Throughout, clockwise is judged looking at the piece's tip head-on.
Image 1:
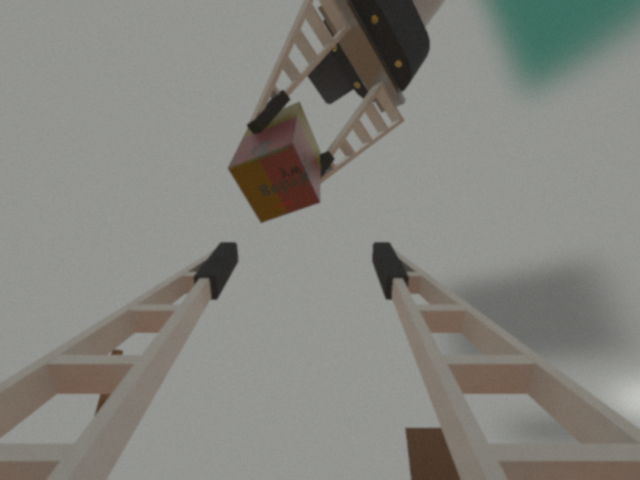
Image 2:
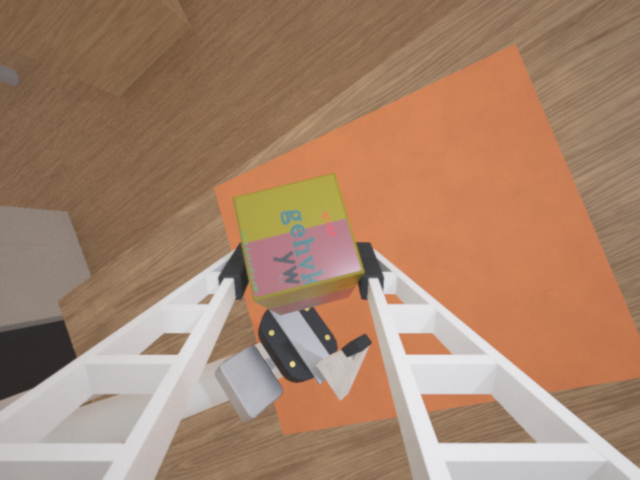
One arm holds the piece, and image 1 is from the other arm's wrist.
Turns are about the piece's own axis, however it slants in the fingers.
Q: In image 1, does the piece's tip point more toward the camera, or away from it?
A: toward
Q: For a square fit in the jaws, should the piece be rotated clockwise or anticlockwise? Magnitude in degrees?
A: 14 deg anticlockwise
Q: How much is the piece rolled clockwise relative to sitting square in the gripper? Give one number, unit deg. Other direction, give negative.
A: 14
